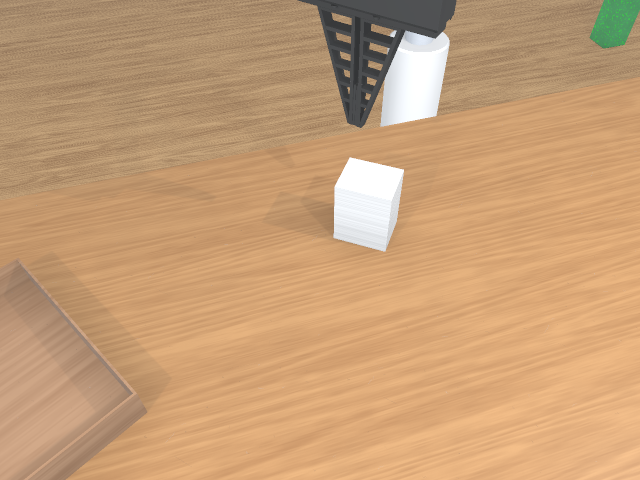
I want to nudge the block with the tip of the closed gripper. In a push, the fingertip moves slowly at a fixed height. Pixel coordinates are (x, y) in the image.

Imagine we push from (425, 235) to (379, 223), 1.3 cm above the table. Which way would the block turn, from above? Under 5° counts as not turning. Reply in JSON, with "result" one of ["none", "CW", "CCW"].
{"result": "none"}

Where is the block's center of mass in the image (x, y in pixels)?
(367, 205)
